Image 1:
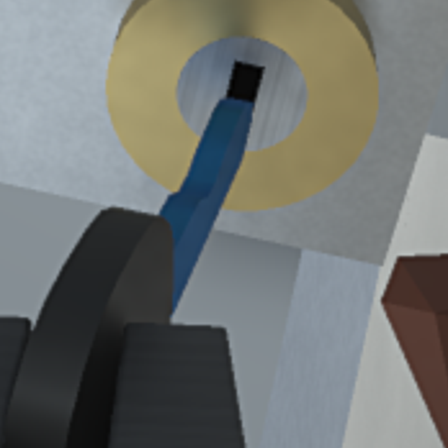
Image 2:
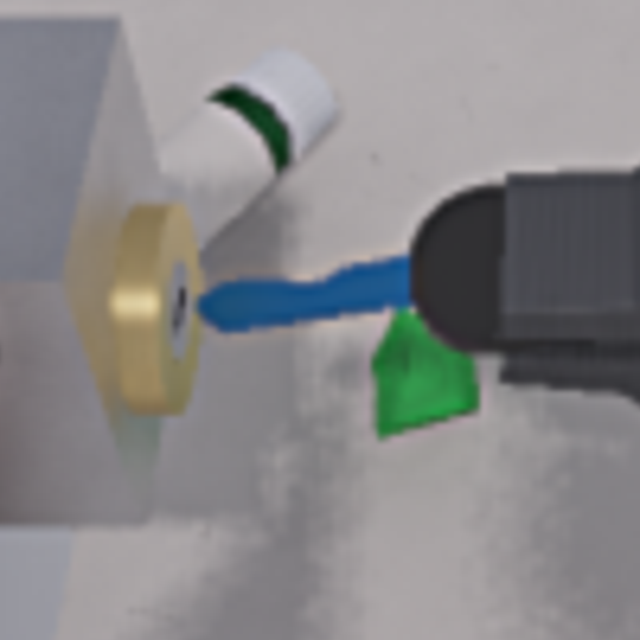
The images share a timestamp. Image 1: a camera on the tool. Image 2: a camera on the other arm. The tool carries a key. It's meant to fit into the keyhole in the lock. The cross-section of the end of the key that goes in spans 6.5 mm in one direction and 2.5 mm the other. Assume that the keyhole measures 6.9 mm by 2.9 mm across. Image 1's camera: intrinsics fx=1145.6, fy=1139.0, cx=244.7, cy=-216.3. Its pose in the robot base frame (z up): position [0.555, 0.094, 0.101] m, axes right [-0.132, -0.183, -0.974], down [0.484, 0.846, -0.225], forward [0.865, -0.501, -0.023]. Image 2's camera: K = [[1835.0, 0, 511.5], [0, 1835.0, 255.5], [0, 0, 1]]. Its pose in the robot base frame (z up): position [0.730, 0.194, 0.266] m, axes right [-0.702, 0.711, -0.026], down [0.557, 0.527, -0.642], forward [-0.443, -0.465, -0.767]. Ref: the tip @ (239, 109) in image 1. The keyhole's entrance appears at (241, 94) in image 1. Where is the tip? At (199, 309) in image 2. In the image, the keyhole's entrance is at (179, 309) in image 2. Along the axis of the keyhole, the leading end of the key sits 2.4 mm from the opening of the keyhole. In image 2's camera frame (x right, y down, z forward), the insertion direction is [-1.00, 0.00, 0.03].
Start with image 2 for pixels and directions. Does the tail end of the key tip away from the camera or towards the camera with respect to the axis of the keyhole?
towards

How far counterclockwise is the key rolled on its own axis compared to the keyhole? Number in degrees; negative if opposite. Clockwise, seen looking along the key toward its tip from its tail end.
9

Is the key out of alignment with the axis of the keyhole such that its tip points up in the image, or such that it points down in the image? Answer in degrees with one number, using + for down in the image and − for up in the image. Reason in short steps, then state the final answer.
Tip at (199, 309)
30 mm back along its center line: (438, 275)
If it were straight, that would be at (446, 309)
The difference has a component of 34.2 px up in the image
At about 8.36 px/mm, that's 34.2 / 8.36 = 4.1 mm
Its tail end leans asin(4.1 / 30) = 8° that way, so its tip points down in the image
=> 8
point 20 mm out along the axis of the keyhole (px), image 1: (230, 233)
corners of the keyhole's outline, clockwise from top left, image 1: (234, 60), (265, 66), (248, 128), (218, 122)
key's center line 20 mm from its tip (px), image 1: (177, 236)
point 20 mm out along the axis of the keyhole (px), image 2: (343, 309)
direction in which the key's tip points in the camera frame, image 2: [-0.97, 0.14, 0.18]
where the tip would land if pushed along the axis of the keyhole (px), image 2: (179, 309)
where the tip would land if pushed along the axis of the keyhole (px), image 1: (240, 95)

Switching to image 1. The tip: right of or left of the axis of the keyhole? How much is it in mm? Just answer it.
0.1 mm left

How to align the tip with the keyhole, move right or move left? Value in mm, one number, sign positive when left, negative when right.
-0.1
